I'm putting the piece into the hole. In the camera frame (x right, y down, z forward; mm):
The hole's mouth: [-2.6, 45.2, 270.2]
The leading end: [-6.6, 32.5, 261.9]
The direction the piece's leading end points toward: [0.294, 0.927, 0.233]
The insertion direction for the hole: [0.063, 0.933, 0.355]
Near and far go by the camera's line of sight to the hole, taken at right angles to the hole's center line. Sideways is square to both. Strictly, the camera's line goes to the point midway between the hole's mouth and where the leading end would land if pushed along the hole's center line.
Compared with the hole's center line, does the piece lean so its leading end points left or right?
right

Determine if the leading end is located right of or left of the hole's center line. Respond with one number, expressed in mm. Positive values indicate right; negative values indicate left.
-3

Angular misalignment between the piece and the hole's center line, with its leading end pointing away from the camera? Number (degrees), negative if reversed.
-7

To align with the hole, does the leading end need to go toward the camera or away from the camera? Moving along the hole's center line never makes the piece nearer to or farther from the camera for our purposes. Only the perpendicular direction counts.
away
